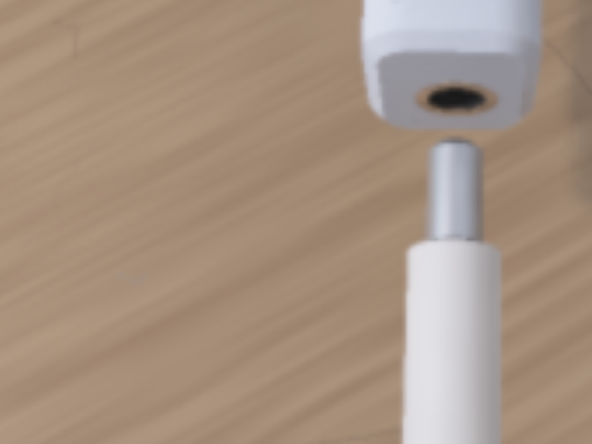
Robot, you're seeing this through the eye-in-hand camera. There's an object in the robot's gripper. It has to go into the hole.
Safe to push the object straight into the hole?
Yes. It's lined up and straight, so slide it straight in.
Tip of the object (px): [455, 145]
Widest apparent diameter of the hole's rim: 59 px
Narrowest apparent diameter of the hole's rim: 23 px
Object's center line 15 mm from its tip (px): [453, 294]
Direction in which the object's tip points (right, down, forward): [0.03, -0.92, 0.40]
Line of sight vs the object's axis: 69°
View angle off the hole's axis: 67°
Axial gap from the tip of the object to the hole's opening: 0.005 m
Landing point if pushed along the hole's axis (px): [456, 99]
